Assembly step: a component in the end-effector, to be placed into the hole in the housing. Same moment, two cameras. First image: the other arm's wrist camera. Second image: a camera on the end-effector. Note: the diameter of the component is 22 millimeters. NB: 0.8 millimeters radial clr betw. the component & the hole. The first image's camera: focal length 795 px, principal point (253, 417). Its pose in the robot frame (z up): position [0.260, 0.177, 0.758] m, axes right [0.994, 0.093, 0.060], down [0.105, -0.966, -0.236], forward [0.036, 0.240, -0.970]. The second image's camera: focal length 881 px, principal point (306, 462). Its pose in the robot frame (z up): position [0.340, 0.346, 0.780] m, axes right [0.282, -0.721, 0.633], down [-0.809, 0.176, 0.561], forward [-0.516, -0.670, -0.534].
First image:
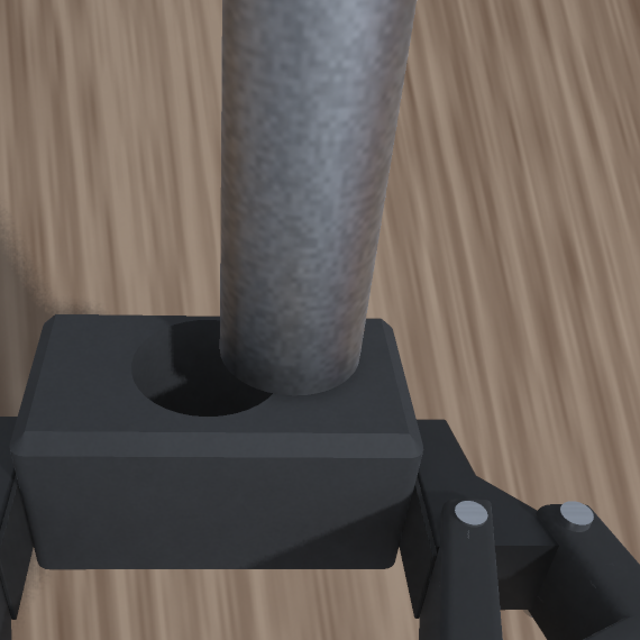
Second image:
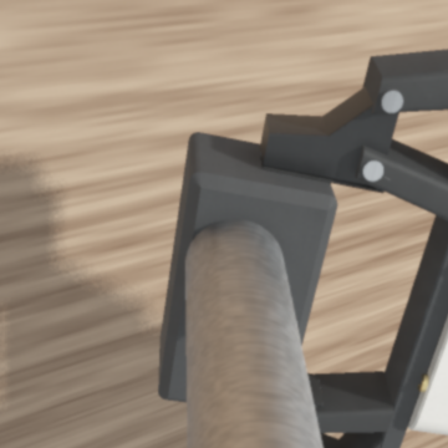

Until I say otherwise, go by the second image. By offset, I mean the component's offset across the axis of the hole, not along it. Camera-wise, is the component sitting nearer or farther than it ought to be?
nearer
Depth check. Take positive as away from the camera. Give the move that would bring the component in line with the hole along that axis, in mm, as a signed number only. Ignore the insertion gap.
+13.0
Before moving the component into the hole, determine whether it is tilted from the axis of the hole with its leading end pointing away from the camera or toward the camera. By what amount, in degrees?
0°
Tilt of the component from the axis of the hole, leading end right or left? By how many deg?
0°
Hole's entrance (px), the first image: (208, 364)
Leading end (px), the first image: (289, 349)
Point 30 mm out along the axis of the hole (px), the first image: (207, 183)
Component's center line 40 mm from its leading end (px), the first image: (311, 91)
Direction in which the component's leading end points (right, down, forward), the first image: [-0.03, 0.73, 0.68]
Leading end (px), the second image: (234, 266)
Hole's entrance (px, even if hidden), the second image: (237, 315)
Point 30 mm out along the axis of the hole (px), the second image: (244, 386)
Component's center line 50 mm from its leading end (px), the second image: (248, 389)
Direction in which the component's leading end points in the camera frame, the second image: [-0.11, -0.62, 0.78]
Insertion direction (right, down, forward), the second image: [-0.11, -0.62, 0.78]
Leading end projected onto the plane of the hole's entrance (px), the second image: (234, 264)
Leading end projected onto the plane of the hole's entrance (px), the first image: (289, 354)
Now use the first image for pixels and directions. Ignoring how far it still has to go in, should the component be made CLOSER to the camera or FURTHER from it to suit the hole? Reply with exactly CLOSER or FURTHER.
CLOSER
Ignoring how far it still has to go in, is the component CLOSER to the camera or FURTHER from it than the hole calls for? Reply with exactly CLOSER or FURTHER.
FURTHER
